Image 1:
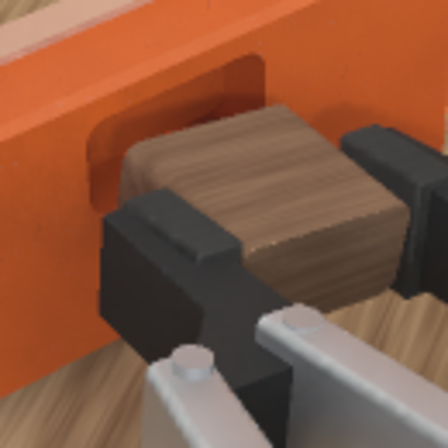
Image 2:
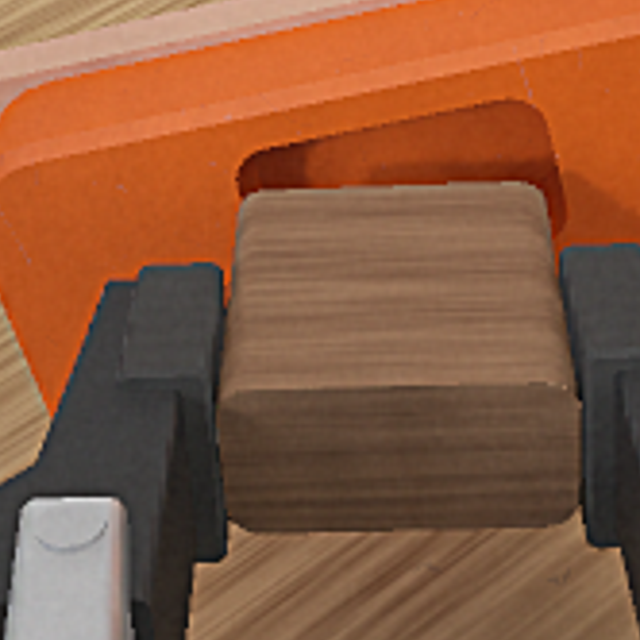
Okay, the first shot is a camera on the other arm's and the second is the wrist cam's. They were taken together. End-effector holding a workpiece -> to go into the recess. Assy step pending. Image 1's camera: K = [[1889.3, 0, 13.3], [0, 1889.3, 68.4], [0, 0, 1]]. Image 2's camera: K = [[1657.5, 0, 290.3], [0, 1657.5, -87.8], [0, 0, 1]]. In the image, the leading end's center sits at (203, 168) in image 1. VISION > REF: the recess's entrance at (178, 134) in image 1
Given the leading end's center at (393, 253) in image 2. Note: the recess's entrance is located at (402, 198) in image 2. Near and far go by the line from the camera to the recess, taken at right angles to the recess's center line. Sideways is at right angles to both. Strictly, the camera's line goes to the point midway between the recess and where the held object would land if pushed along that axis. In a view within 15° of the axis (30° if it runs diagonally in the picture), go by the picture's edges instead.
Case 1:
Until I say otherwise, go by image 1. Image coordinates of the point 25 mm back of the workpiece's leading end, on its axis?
(317, 272)

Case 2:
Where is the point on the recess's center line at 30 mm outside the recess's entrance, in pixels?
(313, 254)

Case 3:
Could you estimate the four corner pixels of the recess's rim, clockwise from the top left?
(84, 127), (265, 45), (265, 140), (92, 222)

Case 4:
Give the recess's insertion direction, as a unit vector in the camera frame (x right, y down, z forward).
[-0.51, -0.48, 0.71]

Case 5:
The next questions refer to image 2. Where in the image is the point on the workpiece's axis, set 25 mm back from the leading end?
(398, 456)

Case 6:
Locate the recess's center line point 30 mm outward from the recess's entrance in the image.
(412, 426)

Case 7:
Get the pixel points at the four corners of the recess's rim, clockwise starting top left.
(226, 156), (539, 91), (575, 238), (274, 297)

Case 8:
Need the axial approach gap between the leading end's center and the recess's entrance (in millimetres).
7 mm

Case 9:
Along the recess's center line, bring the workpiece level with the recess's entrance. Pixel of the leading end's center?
(391, 204)

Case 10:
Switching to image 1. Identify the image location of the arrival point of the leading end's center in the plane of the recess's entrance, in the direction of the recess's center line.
(172, 140)

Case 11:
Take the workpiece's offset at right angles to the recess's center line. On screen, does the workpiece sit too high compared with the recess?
No

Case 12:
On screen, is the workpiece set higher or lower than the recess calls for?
lower

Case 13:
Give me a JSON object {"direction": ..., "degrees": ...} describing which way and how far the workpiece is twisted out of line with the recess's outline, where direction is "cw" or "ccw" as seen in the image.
{"direction": "cw", "degrees": 11}

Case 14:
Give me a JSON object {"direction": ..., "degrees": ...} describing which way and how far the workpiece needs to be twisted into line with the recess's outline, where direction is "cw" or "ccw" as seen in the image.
{"direction": "ccw", "degrees": 11}
